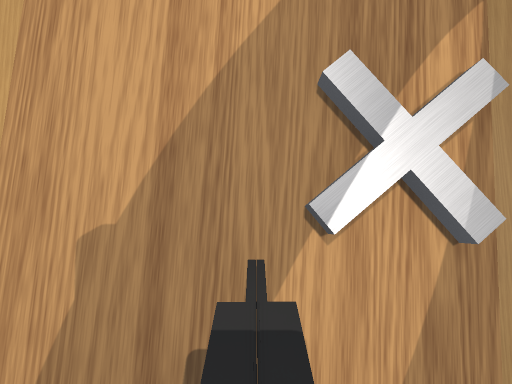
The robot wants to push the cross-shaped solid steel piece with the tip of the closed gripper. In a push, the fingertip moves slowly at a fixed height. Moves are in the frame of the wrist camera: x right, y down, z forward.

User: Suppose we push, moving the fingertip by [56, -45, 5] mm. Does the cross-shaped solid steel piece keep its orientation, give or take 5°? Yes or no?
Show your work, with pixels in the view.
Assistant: The push goes from [256, 272] to [360, 186].
In the view, it goes mostly right.
The center of mass is at [404, 146].
The push's line passes through the center of mass.
Pushing right, through the center of mass, slides it with almost no turn.
Answer: Yes
